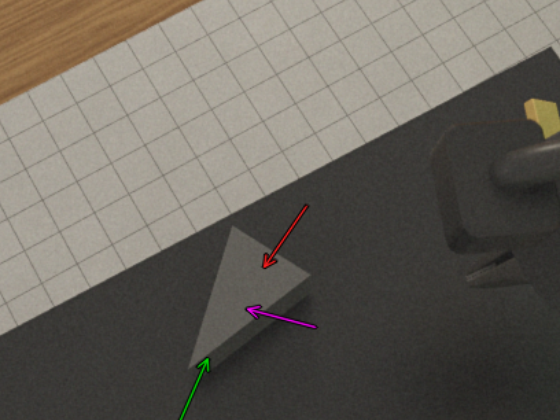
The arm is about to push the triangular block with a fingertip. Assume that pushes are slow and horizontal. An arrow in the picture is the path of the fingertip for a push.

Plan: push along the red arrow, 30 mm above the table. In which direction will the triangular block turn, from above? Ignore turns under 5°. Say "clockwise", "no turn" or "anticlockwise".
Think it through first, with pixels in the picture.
The push goes from [306, 206] to [264, 266].
In the picture, it goes mostly down.
The center of mass is at [245, 297]. Projected to the push's height, it's at [244, 292].
The push's line passes through the center of mass.
Pushing down, through the center of mass, slides it with almost no turn.
Answer: no turn
